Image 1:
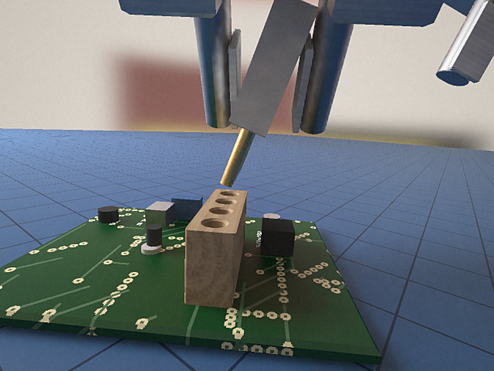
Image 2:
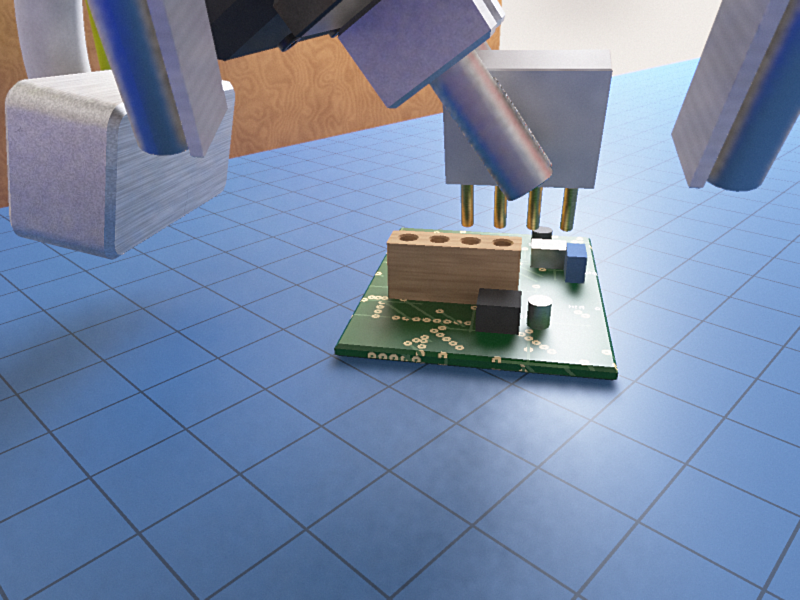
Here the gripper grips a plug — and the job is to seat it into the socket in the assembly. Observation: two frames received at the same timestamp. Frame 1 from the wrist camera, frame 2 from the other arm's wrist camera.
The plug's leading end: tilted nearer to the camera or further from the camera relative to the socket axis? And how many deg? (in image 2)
19° further

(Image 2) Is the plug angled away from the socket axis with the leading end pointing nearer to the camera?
No

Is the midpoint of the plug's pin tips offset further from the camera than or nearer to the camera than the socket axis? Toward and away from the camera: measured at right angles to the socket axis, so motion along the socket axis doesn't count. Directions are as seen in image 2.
Nearer

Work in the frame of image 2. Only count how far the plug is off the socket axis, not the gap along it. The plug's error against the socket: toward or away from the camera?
Toward

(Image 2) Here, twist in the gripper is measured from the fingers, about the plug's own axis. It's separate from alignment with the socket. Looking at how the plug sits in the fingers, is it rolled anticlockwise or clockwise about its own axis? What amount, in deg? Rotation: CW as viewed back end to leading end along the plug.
0°

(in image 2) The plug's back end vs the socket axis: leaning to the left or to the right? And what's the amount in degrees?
1° left

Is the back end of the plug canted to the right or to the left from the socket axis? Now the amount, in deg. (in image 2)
1° left

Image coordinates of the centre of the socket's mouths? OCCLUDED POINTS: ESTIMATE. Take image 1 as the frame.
x=223, y=205

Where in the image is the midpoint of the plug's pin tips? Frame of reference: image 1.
x=231, y=175

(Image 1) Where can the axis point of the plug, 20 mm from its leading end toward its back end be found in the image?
x=258, y=109

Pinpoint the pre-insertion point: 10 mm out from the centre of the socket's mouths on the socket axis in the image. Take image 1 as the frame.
x=225, y=164

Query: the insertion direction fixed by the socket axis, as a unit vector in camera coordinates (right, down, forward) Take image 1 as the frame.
[-0.06, 0.97, 0.22]

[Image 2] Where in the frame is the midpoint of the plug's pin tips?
x=516, y=225

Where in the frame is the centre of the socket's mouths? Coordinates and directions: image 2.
x=454, y=239

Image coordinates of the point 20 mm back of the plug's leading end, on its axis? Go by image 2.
x=520, y=155

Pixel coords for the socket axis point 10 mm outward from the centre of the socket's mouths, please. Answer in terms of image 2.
x=455, y=201

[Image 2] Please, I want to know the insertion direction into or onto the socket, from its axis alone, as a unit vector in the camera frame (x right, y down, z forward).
[0.01, 0.90, 0.44]

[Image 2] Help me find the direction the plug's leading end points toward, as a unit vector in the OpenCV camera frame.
[0.08, 0.71, 0.70]

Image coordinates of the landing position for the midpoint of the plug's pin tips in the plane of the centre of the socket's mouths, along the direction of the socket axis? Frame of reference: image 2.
x=515, y=243

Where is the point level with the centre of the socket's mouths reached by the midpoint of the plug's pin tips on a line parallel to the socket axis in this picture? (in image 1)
x=231, y=191
